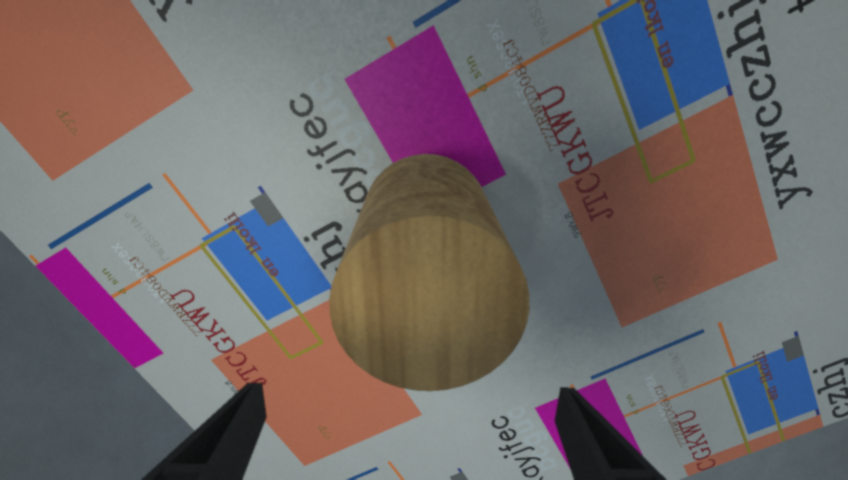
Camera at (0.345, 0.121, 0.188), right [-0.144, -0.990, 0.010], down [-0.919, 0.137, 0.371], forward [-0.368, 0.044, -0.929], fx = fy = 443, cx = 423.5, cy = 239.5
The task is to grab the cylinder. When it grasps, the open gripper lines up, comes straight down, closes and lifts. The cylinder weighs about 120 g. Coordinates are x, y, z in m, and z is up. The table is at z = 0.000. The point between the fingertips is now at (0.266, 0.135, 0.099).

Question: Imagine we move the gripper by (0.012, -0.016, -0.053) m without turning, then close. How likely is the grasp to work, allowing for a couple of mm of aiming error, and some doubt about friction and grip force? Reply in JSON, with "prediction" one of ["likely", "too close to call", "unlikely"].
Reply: {"prediction": "too close to call"}

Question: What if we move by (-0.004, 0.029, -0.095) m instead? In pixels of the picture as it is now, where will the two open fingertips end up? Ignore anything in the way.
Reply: (272, 267) and (434, 271)

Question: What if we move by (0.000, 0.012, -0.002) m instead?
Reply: (222, 399) and (508, 403)
